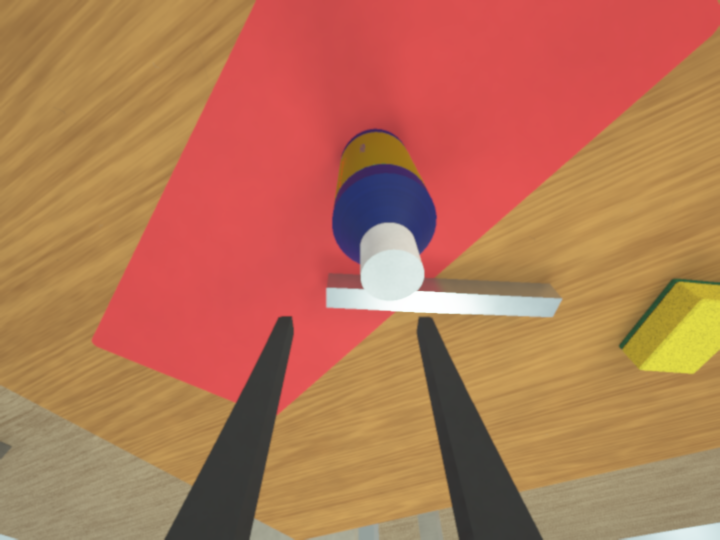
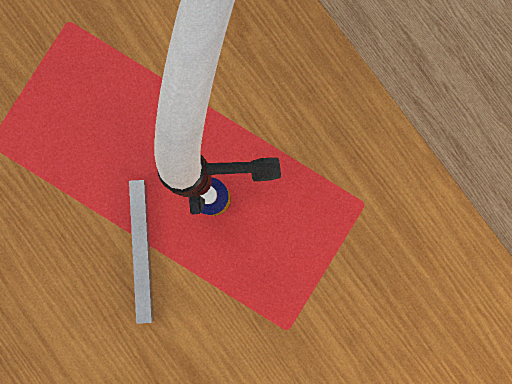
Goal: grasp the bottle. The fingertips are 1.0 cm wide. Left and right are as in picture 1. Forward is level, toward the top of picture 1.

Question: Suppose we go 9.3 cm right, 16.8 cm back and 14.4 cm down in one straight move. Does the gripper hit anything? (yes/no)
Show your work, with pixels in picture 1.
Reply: Path of the gripper's tip: (355, 323) to (445, 345)
Height above the table: 19.5 cm to 5.1 cm
Nothing is in the way.
Answer: no
